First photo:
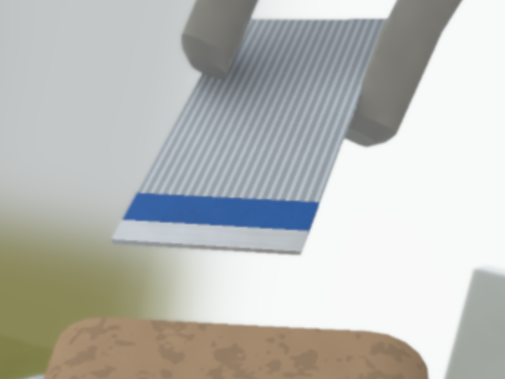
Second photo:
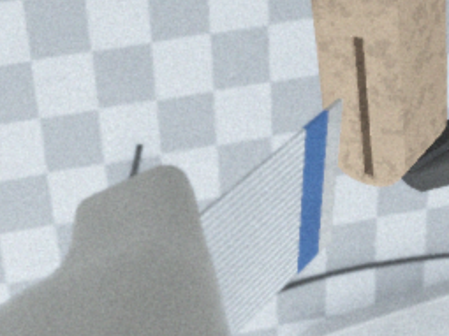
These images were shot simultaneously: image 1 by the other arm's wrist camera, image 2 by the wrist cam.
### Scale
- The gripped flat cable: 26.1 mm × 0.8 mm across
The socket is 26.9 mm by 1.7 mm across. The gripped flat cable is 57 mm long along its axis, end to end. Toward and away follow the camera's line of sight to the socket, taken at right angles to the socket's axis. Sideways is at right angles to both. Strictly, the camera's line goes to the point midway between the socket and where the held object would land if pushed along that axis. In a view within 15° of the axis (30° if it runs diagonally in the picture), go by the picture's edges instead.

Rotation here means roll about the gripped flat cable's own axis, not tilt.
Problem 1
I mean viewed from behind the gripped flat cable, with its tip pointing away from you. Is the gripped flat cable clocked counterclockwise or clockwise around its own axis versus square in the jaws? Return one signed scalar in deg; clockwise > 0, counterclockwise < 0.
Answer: 27.9
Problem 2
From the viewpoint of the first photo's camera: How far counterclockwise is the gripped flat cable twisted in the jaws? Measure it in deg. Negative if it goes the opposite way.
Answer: 27.9
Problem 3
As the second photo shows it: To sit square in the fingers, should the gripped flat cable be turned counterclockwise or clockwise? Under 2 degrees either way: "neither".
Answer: counterclockwise
